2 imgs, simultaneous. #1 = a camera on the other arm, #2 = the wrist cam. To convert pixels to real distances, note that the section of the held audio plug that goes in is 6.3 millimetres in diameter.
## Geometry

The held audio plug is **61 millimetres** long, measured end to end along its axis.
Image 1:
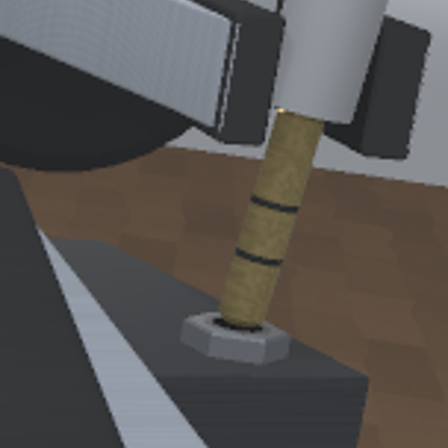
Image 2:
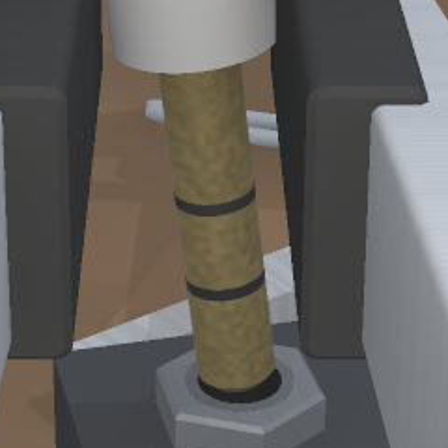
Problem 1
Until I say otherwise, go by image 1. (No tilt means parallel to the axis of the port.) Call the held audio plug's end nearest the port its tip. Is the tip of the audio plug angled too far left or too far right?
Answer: Too far left
